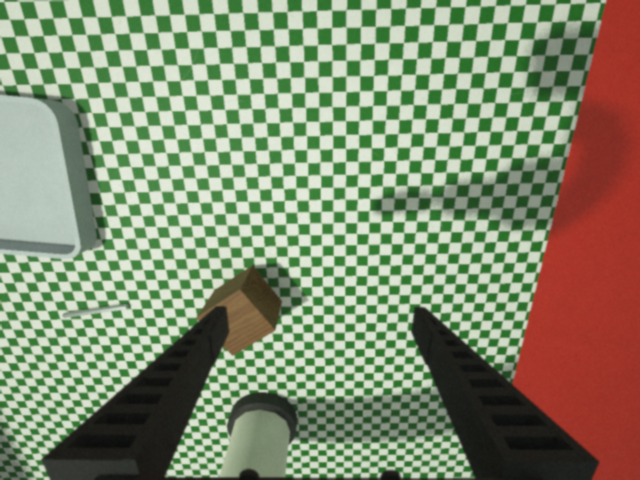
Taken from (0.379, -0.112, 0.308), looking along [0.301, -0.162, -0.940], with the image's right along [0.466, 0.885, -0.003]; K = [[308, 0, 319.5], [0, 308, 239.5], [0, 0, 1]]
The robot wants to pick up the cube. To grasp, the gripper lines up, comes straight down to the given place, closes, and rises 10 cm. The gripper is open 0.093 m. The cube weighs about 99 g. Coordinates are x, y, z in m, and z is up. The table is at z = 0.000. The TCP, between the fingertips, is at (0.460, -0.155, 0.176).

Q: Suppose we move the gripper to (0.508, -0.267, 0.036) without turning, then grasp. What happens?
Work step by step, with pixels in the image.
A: Open fingertips: (201, 318) and (291, 318)
Their height above the table: 0.036 m
Way in: clear.
The fingers overlap it by 0.019 m from their tips.
Width at the pads: 0.070 m
Once gripped, the pads press on it about 10° from head-on.
Weight: about 99 g
Center of mass: (242, 308), 0.008 m horizontally from the middle of where it's gripped
The pads can hold that.
Answer: It's held firmly, and lifts cleanly.

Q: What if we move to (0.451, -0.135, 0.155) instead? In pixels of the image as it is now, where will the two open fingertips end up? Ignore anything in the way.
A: (260, 271) and (429, 271)

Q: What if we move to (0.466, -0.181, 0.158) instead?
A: (204, 327) and (365, 327)

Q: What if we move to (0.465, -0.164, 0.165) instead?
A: (225, 321) and (395, 322)

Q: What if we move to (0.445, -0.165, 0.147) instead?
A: (213, 278) and (373, 278)

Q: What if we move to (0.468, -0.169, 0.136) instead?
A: (234, 301) and (379, 301)

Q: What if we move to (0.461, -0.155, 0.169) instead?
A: (233, 313) and (409, 313)

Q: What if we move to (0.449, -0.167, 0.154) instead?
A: (211, 290) and (375, 291)

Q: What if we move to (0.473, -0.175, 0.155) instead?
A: (221, 329) and (379, 329)
